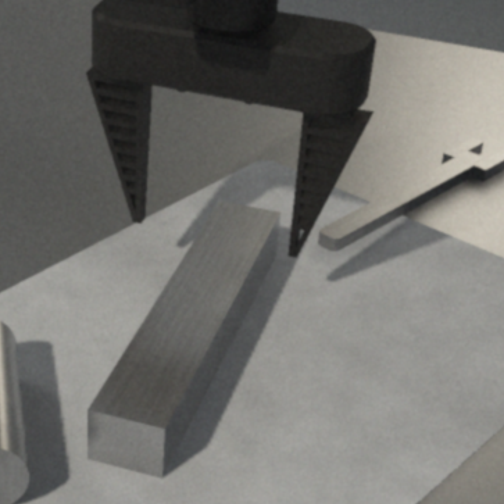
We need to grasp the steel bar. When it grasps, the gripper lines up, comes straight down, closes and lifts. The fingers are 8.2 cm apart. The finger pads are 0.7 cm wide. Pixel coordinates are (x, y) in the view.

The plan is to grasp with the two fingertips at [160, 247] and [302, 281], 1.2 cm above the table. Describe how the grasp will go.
It swings in the fingers, since they grip too far from its center of mass.
